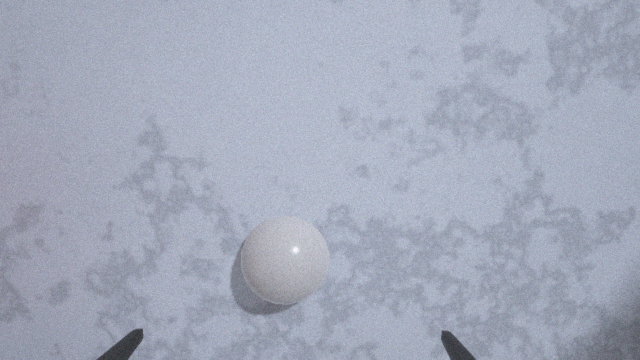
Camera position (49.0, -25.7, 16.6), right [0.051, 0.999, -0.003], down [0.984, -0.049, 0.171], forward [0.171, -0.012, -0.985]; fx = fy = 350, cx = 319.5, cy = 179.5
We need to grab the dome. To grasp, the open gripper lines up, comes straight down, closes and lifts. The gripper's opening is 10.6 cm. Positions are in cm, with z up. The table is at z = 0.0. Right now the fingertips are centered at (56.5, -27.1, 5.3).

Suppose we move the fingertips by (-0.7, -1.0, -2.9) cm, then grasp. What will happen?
The fingers miss it, and close on air.

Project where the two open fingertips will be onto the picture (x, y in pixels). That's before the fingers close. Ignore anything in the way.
(151, 280) and (395, 282)

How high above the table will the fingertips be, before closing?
2.4 cm

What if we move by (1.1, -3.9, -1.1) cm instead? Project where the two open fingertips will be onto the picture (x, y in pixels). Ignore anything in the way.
(64, 345) and (332, 347)

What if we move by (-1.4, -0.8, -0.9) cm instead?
(130, 286) and (413, 288)
